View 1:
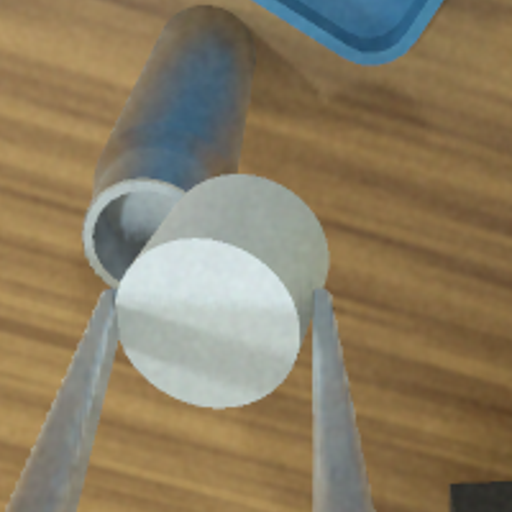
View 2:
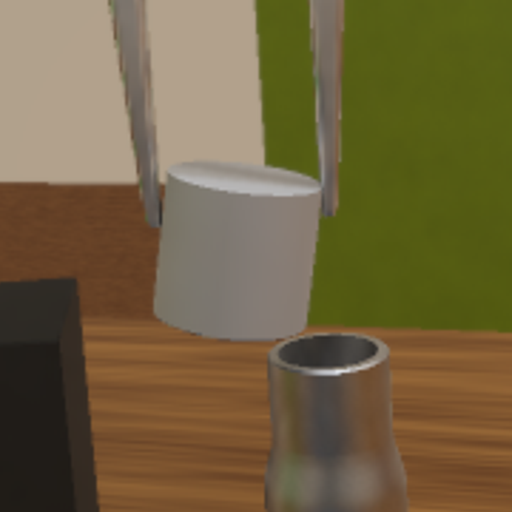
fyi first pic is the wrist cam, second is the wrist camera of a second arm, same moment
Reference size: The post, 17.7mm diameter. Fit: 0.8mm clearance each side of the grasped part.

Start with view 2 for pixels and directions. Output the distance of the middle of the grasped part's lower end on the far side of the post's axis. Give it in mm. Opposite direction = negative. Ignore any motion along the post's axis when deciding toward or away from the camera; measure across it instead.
-0.8
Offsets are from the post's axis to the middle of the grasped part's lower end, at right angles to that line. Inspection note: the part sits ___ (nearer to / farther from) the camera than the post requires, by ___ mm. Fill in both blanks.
Nearer to, 0.8 mm
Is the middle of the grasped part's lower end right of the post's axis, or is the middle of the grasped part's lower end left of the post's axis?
left
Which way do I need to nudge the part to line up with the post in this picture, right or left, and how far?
Right, 13.7 mm
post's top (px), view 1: (146,241)
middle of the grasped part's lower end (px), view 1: (246,253)
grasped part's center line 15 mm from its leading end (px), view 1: (217,305)
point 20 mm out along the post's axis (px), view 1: (125,306)
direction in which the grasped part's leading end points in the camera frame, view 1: [0.18, -0.47, 0.87]
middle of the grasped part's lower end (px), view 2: (229,318)
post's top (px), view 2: (327,350)
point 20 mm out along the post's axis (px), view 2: (320,215)
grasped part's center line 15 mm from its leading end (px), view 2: (241,215)
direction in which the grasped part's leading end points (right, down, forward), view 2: [-0.11, 0.97, 0.21]
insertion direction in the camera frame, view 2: [0.06, 0.97, 0.23]
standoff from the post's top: 6.1 mm
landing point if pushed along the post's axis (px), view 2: (232,358)
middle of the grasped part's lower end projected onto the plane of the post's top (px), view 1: (248,234)
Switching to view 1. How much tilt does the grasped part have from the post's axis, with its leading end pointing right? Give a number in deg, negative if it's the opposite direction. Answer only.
9
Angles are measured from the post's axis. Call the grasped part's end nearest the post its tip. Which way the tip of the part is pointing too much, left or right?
It points too much to the right.
